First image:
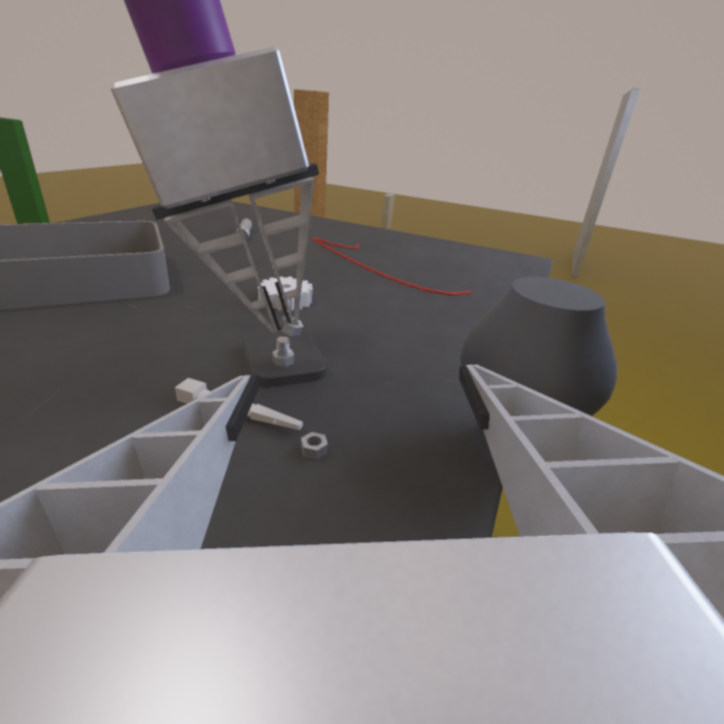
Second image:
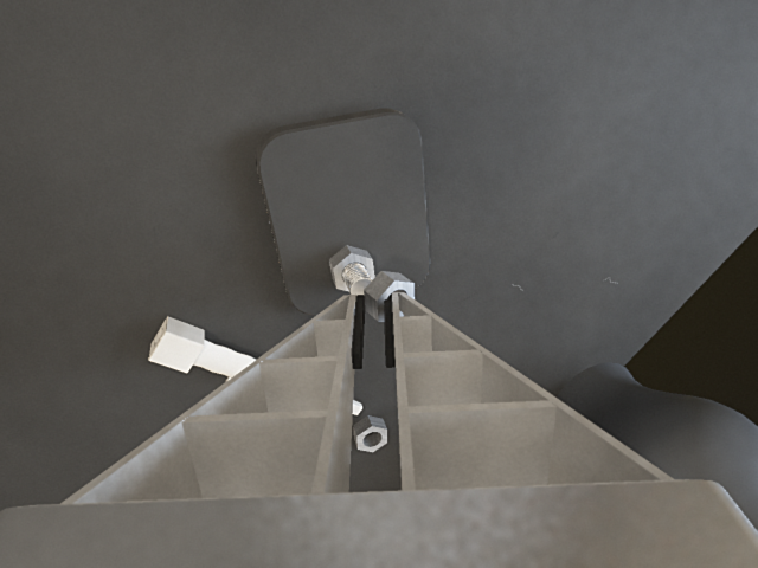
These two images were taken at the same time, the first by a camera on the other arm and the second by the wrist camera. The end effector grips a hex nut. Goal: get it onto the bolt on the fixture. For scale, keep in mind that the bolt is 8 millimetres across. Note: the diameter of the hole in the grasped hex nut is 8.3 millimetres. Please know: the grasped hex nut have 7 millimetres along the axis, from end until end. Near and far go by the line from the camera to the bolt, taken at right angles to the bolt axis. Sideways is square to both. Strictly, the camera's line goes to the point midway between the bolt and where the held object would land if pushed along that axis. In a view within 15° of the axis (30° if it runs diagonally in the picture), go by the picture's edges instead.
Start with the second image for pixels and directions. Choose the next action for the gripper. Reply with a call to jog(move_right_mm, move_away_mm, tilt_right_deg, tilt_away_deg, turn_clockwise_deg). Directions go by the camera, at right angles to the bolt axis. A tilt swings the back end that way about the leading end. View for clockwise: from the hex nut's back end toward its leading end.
jog(-4.7, -0.5, -16, -12, 0)
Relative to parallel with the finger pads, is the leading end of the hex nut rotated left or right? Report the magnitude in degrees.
Hard to tell from this view: somewhere between 65 deg left and 8 deg left. A closer look or another angle would help.
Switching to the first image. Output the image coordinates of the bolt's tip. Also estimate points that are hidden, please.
[283, 339]
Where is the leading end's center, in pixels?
[289, 330]
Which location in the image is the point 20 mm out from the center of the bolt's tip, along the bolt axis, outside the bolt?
[282, 311]
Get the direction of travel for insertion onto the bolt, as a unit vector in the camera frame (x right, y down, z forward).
[-0.07, 0.86, 0.50]
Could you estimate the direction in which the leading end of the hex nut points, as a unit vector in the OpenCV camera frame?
[-0.40, 0.80, 0.44]
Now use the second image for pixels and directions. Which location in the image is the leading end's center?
[382, 291]
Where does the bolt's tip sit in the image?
[363, 289]
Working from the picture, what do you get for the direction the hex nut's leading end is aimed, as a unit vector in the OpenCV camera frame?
[-0.58, -0.44, 0.69]
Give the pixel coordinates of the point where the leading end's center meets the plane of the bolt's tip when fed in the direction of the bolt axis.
[377, 283]
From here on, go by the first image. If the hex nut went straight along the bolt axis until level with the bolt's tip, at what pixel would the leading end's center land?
[289, 337]
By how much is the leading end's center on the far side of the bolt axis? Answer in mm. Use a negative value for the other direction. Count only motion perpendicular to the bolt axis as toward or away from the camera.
+2.0
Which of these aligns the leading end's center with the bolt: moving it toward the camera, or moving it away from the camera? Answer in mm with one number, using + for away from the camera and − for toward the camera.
-2.0
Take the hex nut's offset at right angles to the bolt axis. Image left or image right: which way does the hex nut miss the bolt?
Image right
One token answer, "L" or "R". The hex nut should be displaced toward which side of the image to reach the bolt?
L
